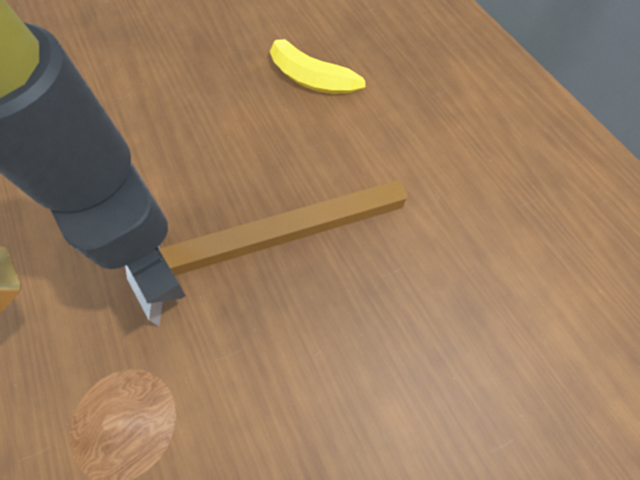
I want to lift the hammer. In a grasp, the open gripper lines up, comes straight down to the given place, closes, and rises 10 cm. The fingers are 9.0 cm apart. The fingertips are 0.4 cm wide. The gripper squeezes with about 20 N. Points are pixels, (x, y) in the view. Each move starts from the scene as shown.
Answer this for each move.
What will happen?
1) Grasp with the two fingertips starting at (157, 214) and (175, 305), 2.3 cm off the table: The fingers miss it, and close on air.
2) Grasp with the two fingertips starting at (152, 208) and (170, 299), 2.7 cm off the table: The fingers miss it, and close on air.
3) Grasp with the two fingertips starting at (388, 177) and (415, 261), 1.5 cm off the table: It swings in the fingers, since they grip too far from its center of mass.
